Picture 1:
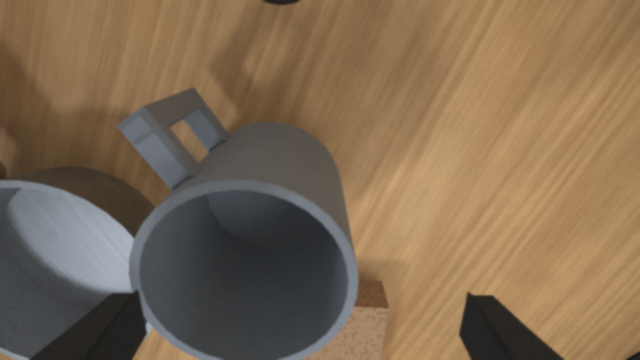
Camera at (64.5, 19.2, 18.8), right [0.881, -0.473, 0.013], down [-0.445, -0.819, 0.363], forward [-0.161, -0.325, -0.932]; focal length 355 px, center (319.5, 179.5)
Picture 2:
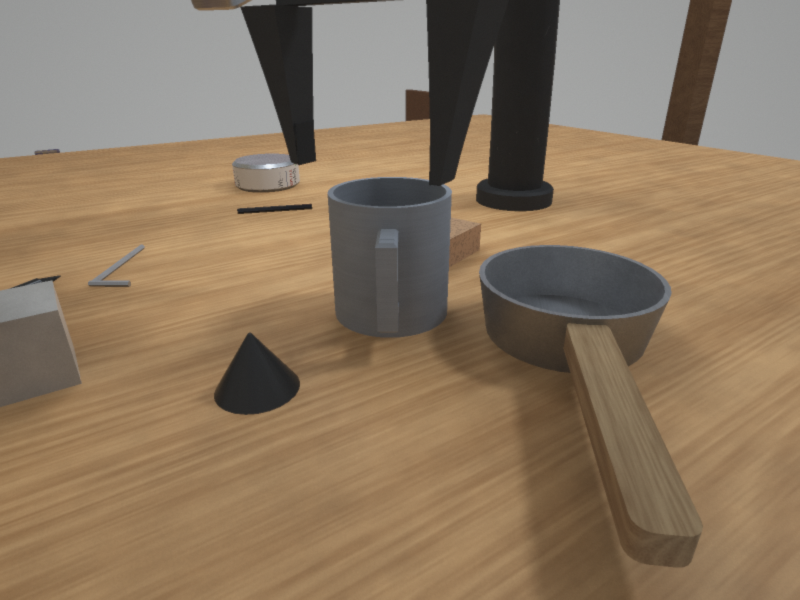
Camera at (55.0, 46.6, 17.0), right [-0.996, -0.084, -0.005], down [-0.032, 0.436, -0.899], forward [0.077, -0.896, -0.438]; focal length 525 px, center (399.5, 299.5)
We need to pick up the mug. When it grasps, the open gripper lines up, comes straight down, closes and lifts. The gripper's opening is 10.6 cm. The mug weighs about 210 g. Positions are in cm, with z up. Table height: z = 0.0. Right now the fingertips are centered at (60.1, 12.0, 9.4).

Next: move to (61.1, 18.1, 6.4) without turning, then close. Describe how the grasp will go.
It's held firmly, and lifts cleanly.

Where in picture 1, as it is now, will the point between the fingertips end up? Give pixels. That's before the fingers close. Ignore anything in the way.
(246, 121)

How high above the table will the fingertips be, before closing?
6.4 cm

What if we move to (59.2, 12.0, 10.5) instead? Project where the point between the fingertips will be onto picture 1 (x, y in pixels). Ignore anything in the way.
(275, 350)

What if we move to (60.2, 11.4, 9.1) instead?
(316, 317)
